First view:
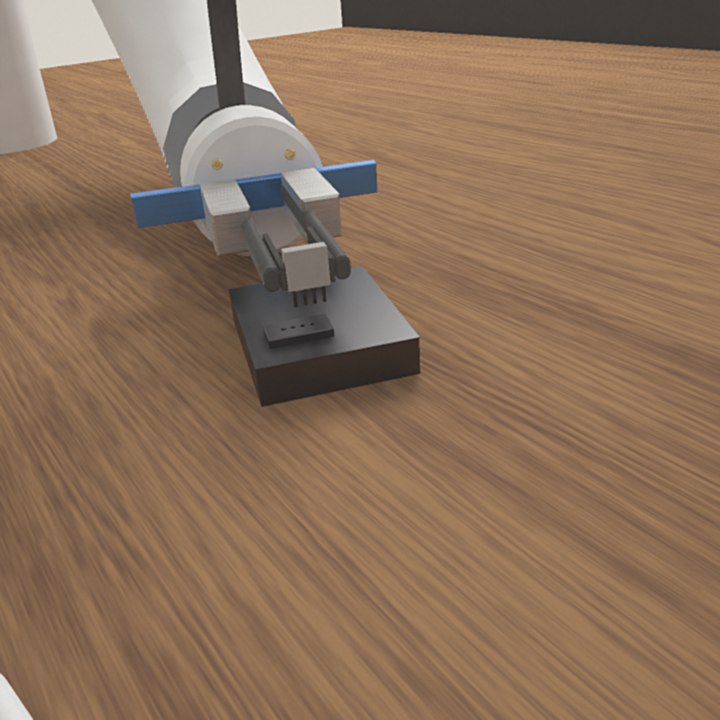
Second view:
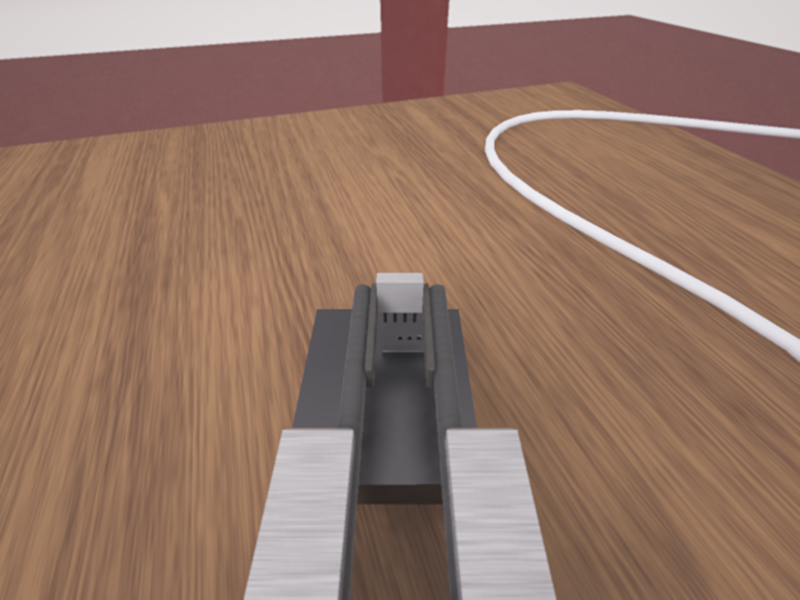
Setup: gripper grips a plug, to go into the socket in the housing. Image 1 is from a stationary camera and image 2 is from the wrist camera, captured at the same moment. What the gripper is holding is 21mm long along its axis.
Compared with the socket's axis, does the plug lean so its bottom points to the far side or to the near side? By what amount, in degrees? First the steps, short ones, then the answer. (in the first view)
If it were straight, the plug would be seen about 65° from end-on
It's seen about 67° from end-on
Its top leans 67 - 65 = 2° to the far side, so its bottom points to the near side
So: 2° to the near side
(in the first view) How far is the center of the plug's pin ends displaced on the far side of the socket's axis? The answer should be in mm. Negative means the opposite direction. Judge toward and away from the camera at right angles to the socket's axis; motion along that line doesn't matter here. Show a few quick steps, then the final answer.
The first view: bottom at (310, 304), socket at (297, 326)
The second view: bottom at (399, 321), socket at (414, 337)
Let g be the gap along the axis, d the offset away from the first view's camera, and s the offset to the right in the first view
s ≈ 5.4 mm
In the first view it looks 7.3 mm out along the axis: 0.89 g + 0.45 d - 0.01 s = 7.3
In the second view it looks 5.7 mm out along the axis: 0.66 g - 0.75 d + 0.08 s = 5.7
Solving: g = 8.2 mm, d = 0.2 mm
So: 0.2
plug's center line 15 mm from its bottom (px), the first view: (305, 264)
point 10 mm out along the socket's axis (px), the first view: (294, 301)
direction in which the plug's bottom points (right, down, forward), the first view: [0.07, 0.88, 0.47]
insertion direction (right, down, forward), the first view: [0.06, 0.87, 0.50]
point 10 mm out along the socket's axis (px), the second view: (414, 319)
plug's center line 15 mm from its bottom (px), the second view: (400, 291)
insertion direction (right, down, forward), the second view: [0.00, 0.73, 0.69]
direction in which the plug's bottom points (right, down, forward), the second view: [0.00, 0.71, 0.71]
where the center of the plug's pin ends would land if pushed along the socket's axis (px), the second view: (399, 336)
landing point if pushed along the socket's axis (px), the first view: (312, 324)
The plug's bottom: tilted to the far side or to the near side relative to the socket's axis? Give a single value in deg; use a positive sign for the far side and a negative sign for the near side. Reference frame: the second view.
2
